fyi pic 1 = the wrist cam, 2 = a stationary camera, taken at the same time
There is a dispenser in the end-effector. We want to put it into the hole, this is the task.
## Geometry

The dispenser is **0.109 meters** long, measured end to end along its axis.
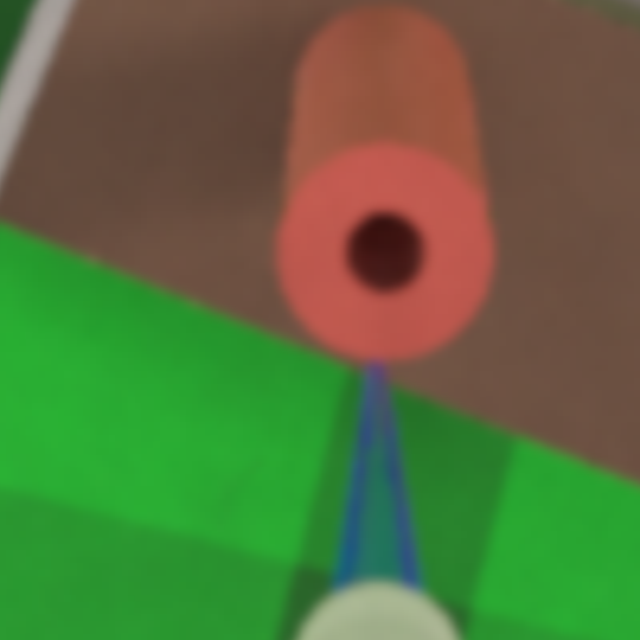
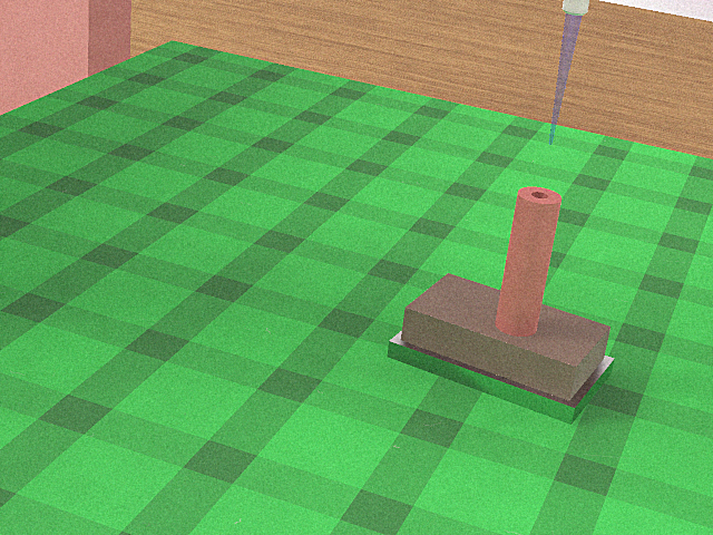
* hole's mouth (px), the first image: (385, 252)
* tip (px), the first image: (376, 368)
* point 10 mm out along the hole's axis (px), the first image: (385, 288)
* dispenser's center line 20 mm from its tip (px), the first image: (377, 464)
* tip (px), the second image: (550, 144)
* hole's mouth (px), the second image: (539, 195)
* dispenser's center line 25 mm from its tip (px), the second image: (561, 81)
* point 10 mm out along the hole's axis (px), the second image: (544, 171)
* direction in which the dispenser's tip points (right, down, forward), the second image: [-0.10, 0.89, 0.44]
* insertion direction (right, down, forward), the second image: [-0.10, 0.89, 0.44]
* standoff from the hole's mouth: 20.1 mm
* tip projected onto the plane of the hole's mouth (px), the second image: (541, 192)
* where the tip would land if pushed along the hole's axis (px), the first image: (376, 288)
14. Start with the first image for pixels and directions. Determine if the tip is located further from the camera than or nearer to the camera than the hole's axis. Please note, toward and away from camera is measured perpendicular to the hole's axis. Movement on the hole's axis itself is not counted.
further
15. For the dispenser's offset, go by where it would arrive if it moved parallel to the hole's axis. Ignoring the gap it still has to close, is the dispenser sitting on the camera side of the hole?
No
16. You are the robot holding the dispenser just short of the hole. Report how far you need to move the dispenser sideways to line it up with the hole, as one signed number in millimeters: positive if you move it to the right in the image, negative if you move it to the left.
+0.7 mm
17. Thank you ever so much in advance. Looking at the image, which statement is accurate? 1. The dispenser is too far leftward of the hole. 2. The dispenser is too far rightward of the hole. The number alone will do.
1
